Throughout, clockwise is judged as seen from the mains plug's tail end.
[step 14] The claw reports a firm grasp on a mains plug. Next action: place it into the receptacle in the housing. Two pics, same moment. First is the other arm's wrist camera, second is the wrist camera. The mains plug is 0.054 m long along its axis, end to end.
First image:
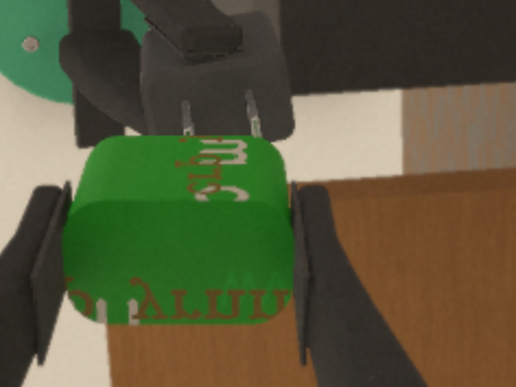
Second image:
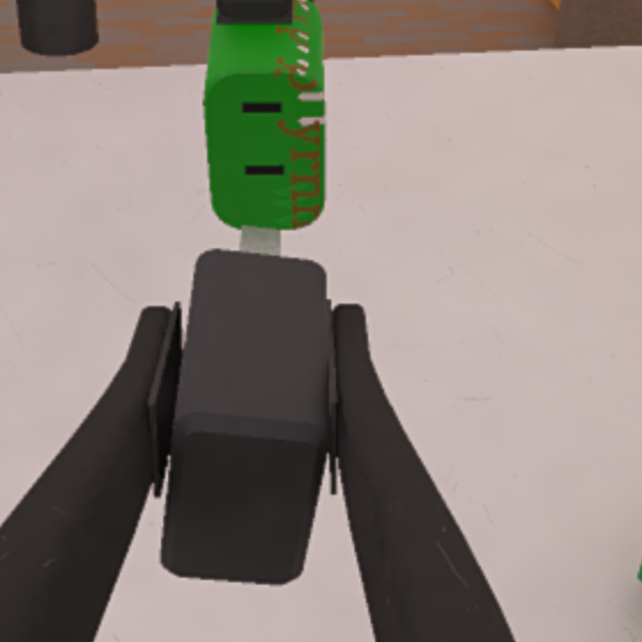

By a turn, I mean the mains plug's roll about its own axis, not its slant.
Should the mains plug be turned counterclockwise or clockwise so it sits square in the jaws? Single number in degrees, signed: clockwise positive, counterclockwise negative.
-9

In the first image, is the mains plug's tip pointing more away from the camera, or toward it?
toward
